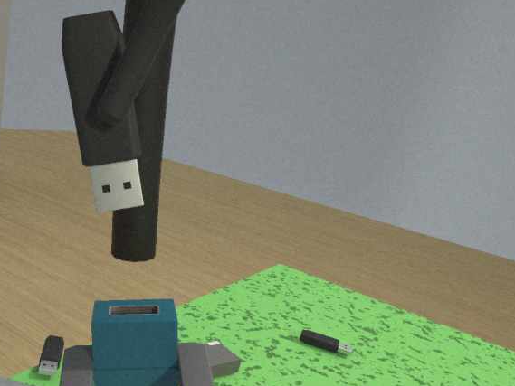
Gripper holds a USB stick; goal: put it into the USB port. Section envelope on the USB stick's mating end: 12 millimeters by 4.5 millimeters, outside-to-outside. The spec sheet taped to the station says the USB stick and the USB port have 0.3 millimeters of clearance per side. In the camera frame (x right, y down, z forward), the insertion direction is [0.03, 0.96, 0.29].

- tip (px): (120, 207)
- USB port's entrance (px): (134, 310)
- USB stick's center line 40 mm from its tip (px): (92, 42)
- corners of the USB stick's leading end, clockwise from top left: (97, 209), (143, 202), (144, 205), (96, 213)
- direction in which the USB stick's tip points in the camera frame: [0.16, 0.95, 0.26]
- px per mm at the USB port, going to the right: 3.8
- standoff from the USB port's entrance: 27 mm
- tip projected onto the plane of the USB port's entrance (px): (123, 306)
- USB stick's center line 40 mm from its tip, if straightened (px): (114, 40)
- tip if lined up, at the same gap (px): (131, 209)

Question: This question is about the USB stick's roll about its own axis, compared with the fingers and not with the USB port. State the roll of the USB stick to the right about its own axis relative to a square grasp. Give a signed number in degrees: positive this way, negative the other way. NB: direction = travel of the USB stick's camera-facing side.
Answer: 0.0

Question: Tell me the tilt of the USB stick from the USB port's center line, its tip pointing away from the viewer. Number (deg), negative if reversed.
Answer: -2.0

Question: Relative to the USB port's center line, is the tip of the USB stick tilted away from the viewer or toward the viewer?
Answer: toward

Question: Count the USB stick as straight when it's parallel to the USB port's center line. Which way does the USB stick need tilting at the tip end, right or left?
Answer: Left

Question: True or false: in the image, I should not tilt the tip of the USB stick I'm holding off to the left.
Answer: False

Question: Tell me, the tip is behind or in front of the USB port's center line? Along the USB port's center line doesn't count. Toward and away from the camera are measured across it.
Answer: behind

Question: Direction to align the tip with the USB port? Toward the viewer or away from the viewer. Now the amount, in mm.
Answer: toward, 3 mm
